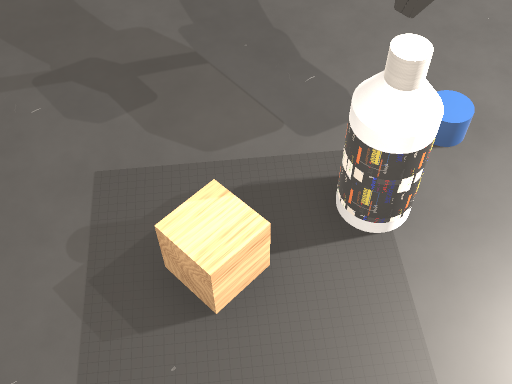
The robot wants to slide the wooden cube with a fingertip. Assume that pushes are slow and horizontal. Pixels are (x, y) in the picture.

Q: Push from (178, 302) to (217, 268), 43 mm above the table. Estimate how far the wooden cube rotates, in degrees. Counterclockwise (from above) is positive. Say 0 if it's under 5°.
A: 12
